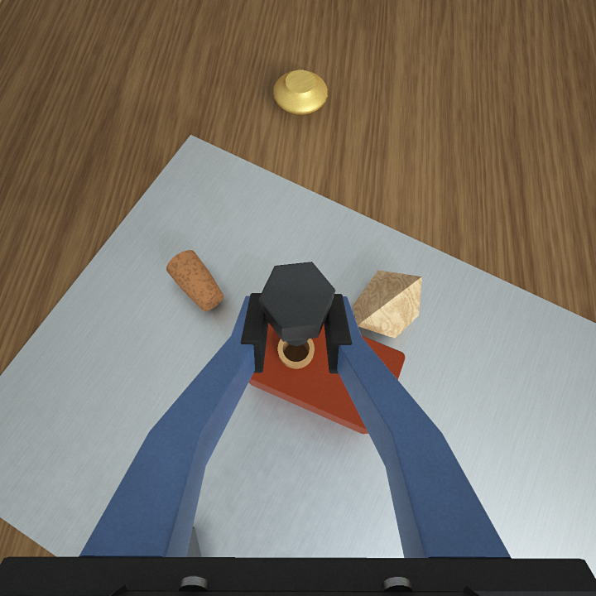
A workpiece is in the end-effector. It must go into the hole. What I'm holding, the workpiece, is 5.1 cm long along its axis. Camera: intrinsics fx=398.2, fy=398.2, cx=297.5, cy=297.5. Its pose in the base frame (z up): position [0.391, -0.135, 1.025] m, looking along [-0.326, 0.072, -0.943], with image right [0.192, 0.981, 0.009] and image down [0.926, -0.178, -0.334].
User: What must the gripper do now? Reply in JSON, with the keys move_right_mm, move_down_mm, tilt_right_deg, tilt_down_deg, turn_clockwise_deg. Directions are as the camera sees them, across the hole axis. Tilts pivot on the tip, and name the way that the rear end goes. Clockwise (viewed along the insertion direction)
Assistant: {"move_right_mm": 0.0, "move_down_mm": 0.1, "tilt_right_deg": 0, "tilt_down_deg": 0, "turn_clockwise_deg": 0}

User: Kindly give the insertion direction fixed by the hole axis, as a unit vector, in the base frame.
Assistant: [0.00, 0.00, -1.00]

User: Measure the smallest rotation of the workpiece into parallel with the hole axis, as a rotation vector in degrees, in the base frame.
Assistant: [0, 0, 0]
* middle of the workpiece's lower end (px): [296, 331]
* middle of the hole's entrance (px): [296, 348]
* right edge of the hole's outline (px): [309, 348]
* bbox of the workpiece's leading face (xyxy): [281, 318, 310, 345]
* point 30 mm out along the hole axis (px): [296, 334]
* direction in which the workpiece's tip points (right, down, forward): [-0.01, 0.33, 0.94]
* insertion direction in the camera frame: [-0.01, 0.33, 0.94]

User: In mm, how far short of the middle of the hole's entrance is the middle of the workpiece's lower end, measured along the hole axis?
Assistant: Hard to tell when looking along the axis: roughly 31 to 53 mm. A look from the side would help.
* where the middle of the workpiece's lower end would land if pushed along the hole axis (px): [296, 348]
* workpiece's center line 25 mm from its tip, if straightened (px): [296, 315]
